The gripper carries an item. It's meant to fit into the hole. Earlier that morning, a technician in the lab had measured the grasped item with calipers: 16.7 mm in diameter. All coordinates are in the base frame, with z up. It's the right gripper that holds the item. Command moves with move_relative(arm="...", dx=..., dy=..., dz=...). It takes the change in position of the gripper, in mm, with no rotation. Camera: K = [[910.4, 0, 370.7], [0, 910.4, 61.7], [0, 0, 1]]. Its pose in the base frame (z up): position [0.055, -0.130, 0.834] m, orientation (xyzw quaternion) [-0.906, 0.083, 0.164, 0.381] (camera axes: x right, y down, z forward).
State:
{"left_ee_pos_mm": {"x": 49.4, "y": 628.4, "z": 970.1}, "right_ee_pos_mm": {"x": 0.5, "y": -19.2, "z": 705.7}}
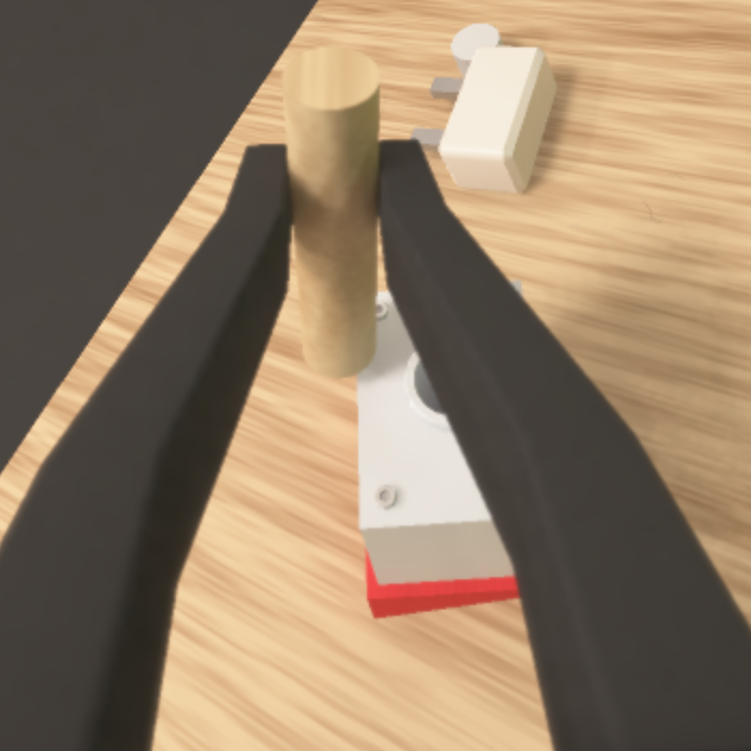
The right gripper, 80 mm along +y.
move_relative(arm="right", dx=0.0, dy=80.0, dz=0.0)
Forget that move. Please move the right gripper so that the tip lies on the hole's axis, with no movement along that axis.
move_relative(arm="right", dx=23.9, dy=-8.3, dz=-6.3)
